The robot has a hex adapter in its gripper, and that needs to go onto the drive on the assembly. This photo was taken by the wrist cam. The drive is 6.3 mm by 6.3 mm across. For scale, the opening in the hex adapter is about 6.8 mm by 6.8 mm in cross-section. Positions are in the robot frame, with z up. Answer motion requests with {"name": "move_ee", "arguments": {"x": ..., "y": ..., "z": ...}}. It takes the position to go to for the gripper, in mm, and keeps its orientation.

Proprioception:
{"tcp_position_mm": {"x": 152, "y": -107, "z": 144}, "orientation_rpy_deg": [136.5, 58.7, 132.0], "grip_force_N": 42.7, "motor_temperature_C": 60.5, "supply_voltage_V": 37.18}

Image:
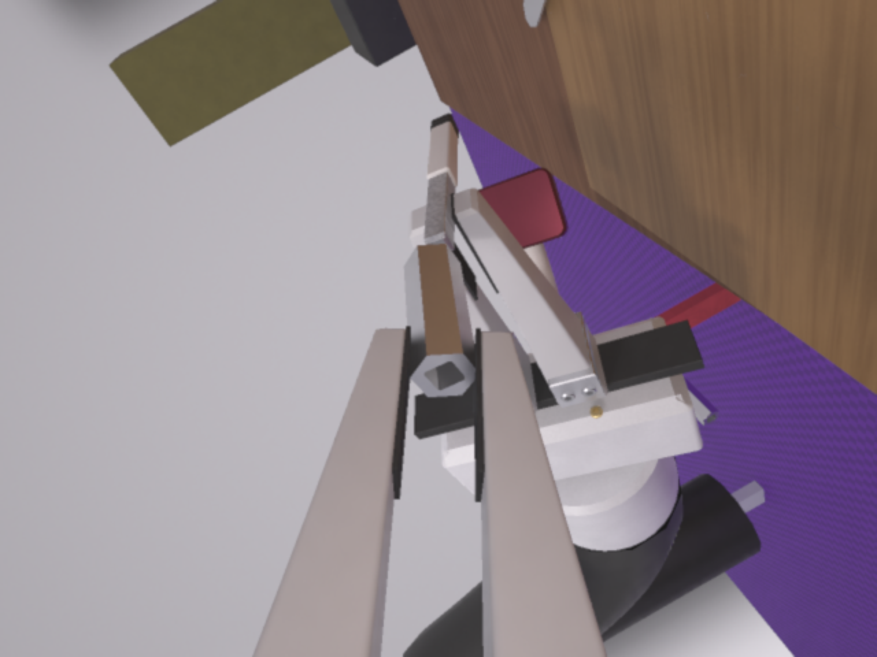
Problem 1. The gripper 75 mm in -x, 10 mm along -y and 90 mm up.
{"name": "move_ee", "arguments": {"x": 77, "y": -117, "z": 234}}
